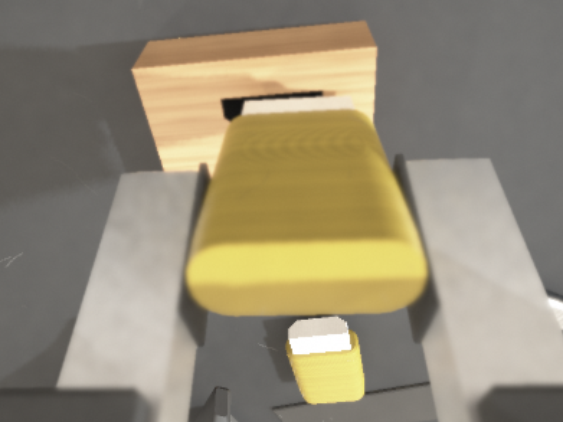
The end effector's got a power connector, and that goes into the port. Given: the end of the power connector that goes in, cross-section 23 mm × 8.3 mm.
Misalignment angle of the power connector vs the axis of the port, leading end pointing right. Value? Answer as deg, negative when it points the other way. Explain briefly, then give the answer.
Leading end at (298, 115)
50 mm back along its center line: (304, 268)
If it were straight, that would be at (309, 306)
The difference has a component of 6.0 px left
At about 7.62 px/mm, that's 6.0 / 7.62 = 0.8 mm
Its back end leans asin(0.8 / 50) = 1° that way, so its leading end points right
So: 1
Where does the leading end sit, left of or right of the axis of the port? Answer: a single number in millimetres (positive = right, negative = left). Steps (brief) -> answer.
Leading end at (298, 115), port at (273, 110)
Gap along the axis ≈ 2.8 mm
Pushed straight in, it lands at (297, 109)
Its miss has a component of 24.5 px right
Scale that way ≈ 4.36 px/mm
Offset = 24.5 / 4.36 = 5.6 mm
So: 5.6
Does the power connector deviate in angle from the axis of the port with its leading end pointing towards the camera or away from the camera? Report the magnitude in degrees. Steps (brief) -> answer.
If it were straight, the power connector would be seen about 31° from end-on
It's seen about 23° from end-on
Its back end leans 31 - 23 = 8° towards the camera, so its leading end points away from the camera
So: 8° away
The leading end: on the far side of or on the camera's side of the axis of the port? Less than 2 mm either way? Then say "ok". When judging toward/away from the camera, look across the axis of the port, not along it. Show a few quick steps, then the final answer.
Leading end at (298, 115), port at (273, 110)
Gap along the axis ≈ 2.8 mm
Pushed straight in, it lands at (297, 109)
Its miss has a component of 0.9 px towards the camera
Scale that way ≈ 3.82 px/mm
Offset = 0.9 / 3.82 = 0.2 mm
So: ok
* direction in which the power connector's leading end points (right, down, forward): [0.04, -0.51, 0.86]
